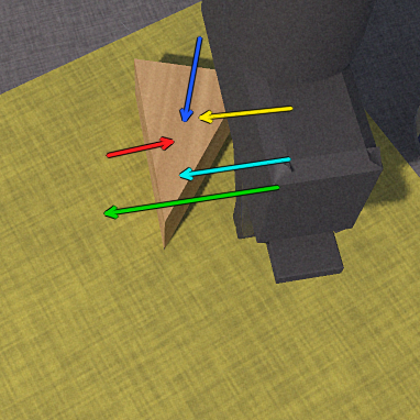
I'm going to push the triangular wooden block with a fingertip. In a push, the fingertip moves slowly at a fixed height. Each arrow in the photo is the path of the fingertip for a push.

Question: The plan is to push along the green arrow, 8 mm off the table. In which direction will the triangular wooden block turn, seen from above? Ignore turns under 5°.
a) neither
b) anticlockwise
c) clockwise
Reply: c
